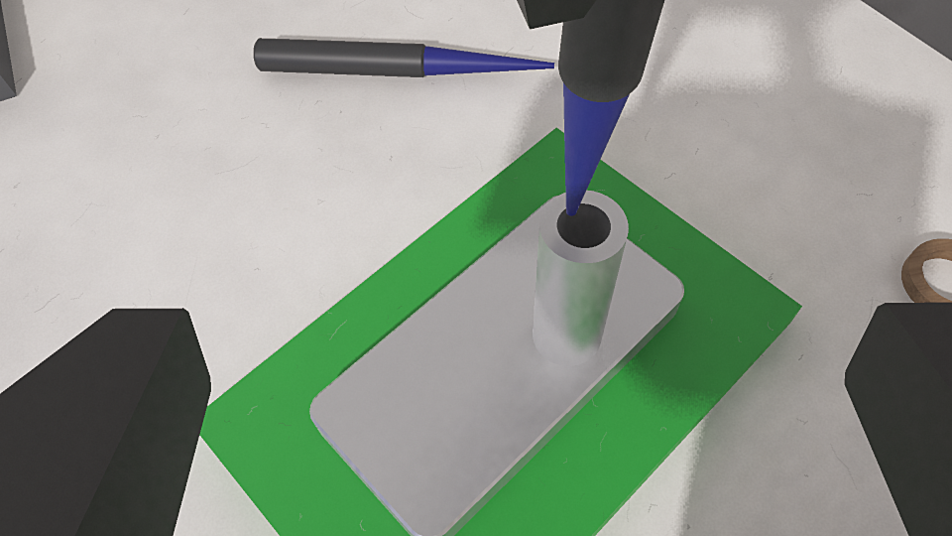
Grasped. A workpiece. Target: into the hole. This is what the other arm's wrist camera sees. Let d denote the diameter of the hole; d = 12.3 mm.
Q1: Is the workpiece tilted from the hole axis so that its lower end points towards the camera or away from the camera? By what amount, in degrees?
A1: Away, 10 degrees
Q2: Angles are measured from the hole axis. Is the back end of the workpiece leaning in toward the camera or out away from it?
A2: toward
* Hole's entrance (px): (583, 225)
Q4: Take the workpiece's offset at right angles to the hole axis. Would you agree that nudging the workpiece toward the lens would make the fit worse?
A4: Yes
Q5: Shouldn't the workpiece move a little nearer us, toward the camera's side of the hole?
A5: No
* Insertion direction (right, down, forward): [0.04, 0.51, 0.86]
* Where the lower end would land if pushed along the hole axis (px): (569, 227)
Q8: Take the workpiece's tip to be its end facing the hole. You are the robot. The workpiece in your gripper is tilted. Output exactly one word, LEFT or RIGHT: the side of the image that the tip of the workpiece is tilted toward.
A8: LEFT
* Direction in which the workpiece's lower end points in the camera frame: [0.03, 0.36, 0.93]
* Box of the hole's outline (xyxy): [557, 203, 610, 248]
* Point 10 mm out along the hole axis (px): (587, 199)
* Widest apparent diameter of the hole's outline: 54 px
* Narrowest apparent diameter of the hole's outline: 44 px
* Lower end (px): (571, 211)
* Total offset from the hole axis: 3 mm
